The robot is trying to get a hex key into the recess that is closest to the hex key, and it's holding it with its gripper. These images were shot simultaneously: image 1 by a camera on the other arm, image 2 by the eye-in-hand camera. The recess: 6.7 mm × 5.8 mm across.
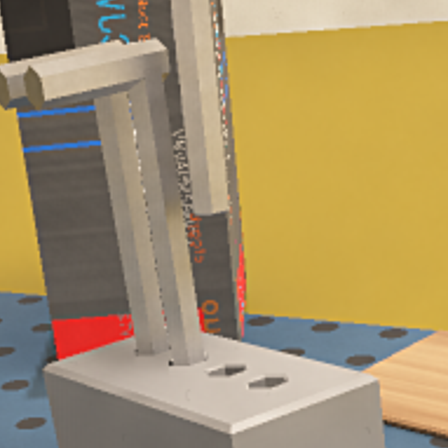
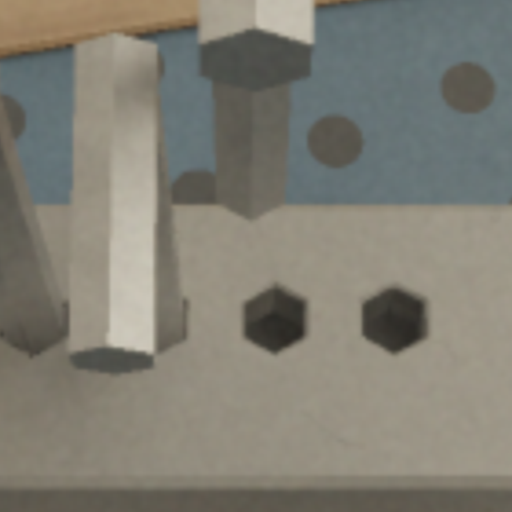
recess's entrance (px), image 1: (226, 370)
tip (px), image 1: (211, 212)
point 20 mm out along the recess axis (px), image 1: (207, 243)
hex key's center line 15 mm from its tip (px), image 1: (200, 109)
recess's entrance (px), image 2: (274, 318)
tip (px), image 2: (250, 187)
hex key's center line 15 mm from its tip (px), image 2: (251, 96)
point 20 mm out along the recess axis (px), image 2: (276, 238)
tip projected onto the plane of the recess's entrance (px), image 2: (251, 289)
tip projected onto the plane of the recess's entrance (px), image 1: (232, 363)
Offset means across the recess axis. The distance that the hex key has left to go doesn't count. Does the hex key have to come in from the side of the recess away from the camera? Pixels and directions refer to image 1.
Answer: Yes
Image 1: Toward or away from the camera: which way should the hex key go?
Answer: Toward the camera
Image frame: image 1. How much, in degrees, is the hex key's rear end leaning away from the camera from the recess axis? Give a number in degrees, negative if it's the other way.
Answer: 1
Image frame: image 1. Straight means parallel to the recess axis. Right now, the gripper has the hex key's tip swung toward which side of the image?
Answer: Left
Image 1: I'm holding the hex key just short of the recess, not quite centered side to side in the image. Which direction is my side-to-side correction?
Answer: Leftward.
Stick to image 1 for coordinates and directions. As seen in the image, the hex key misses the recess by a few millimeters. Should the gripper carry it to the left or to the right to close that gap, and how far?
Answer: To the left, 1.3 mm
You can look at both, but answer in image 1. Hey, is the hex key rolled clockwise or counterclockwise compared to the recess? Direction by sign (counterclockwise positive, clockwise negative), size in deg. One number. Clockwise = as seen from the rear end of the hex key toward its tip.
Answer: 0
